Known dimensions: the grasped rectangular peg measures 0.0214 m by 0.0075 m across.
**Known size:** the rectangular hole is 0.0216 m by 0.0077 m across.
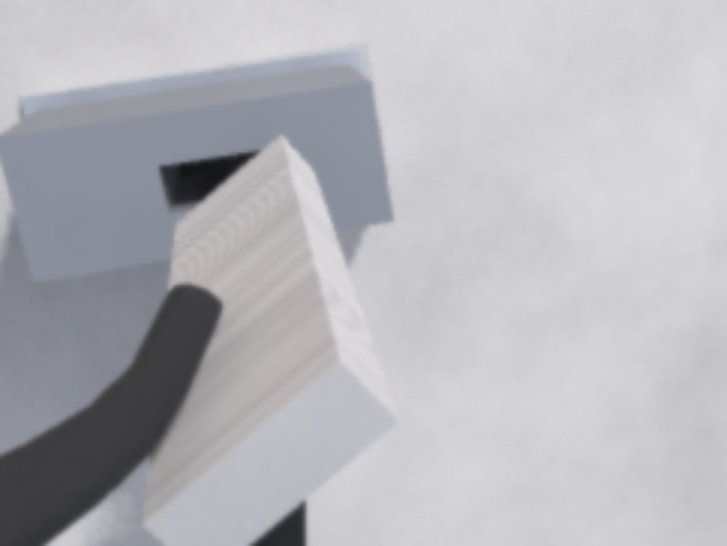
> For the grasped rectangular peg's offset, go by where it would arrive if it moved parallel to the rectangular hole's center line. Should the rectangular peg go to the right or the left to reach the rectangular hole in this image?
The left

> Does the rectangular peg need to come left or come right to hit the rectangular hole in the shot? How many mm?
Left, 2.0 mm

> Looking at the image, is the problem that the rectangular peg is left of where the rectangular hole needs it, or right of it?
It's right of it.

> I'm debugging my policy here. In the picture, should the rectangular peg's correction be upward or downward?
Upward

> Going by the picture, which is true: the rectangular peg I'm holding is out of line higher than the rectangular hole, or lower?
lower

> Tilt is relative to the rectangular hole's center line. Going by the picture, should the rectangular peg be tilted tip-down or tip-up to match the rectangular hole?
tip-down

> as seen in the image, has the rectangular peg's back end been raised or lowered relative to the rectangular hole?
it's been lowered.

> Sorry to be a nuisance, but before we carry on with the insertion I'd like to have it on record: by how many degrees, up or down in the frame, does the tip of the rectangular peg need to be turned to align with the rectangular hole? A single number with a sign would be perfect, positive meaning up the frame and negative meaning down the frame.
-4°

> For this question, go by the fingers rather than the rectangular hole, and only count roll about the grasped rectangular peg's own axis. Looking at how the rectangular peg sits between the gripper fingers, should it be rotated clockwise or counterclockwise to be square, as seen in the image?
Counterclockwise

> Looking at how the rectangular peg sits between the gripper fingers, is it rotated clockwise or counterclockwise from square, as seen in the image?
Clockwise

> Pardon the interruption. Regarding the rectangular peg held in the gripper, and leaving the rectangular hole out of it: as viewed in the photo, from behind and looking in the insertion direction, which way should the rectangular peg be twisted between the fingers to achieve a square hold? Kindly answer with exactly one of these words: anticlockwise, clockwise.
anticlockwise

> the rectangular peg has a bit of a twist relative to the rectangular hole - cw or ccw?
ccw

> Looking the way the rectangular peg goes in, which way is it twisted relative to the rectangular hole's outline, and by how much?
Counterclockwise, 31°
